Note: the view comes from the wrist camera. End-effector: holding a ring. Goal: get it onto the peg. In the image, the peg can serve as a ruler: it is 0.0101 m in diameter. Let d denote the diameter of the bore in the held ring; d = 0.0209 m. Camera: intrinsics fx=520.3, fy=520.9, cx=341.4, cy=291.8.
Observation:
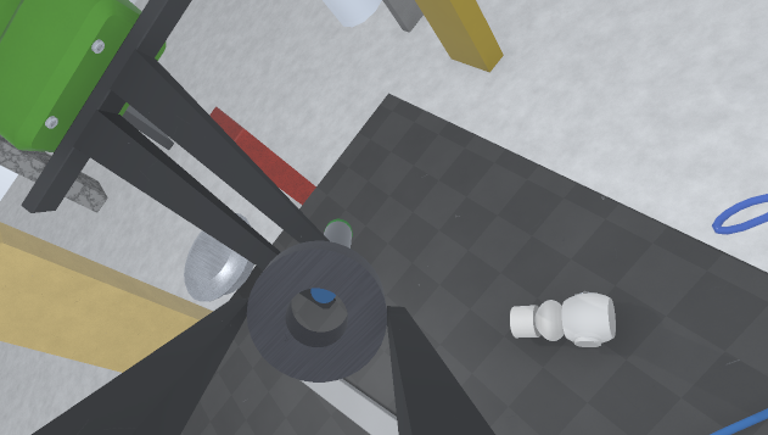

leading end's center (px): (320, 304)
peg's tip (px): (323, 290)
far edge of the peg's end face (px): (320, 302)
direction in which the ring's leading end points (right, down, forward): [0.04, -0.28, 0.96]
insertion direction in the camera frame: [0.04, -0.28, 0.96]
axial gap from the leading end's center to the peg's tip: 17.8 mm
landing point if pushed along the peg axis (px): (323, 290)
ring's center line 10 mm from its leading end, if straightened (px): (317, 313)
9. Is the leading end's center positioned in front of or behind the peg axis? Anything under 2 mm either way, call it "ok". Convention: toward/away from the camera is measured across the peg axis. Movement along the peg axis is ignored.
ok
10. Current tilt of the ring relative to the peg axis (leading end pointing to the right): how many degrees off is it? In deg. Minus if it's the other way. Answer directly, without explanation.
0
